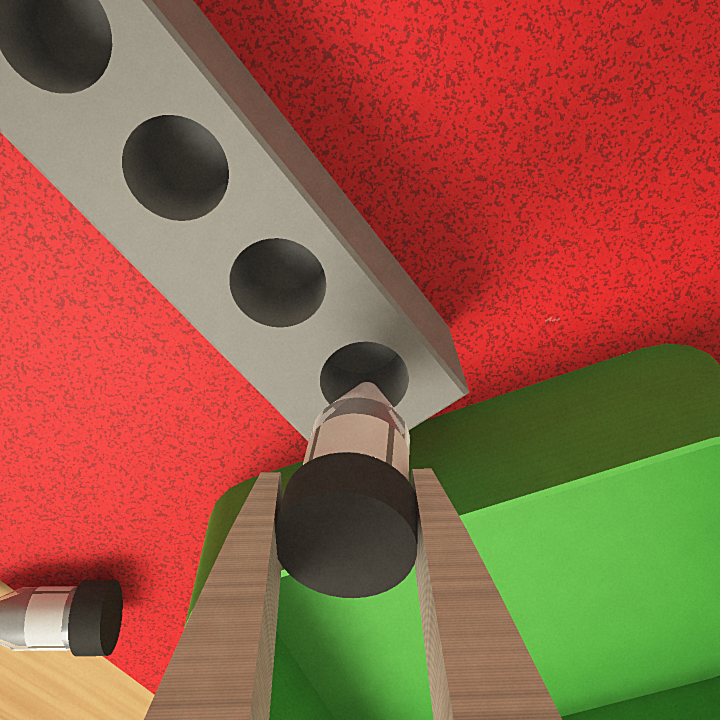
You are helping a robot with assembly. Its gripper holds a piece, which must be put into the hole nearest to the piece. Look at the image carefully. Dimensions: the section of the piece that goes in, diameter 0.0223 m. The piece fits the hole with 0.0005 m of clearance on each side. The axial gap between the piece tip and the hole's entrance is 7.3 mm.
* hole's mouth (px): (364, 380)
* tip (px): (367, 391)
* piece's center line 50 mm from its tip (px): (346, 533)
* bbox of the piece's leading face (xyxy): [356, 382, 378, 400]
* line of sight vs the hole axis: 31°
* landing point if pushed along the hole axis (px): (366, 376)
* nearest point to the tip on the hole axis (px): (365, 396)
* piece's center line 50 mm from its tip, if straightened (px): (377, 532)
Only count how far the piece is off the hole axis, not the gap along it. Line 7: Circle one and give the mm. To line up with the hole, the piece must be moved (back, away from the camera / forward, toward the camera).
Back, away from the camera, 1 mm
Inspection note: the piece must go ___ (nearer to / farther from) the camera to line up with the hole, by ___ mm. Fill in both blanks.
Farther from, 1 mm
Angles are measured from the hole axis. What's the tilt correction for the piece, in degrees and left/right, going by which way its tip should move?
7° left
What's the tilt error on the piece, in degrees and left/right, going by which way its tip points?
7° right
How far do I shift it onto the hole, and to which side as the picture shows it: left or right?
1 mm to the left
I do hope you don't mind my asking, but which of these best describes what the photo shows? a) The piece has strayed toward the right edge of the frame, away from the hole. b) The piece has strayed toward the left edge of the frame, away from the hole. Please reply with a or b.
a
